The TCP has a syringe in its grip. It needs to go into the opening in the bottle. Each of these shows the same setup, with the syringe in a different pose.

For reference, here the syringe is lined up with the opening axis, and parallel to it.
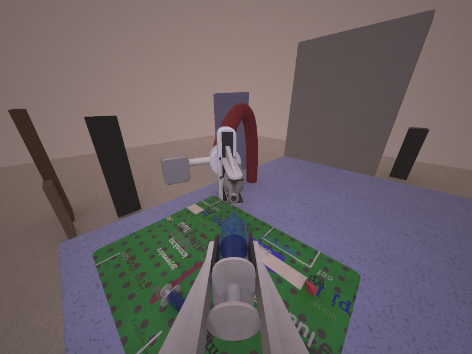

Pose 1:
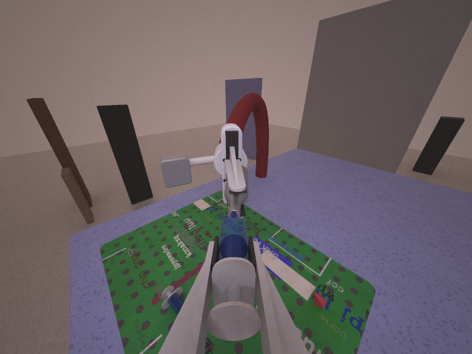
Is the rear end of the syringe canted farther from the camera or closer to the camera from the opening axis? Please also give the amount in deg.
closer, 4°
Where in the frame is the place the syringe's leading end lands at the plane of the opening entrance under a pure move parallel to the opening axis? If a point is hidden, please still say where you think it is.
(233, 212)
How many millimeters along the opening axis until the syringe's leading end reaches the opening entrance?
0.4 mm

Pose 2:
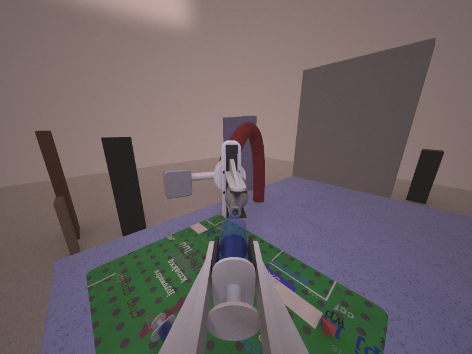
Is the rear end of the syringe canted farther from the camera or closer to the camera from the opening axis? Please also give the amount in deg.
farther, 7°
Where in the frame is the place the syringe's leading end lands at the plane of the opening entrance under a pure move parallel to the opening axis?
(234, 209)
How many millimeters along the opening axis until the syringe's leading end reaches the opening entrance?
6.1 mm
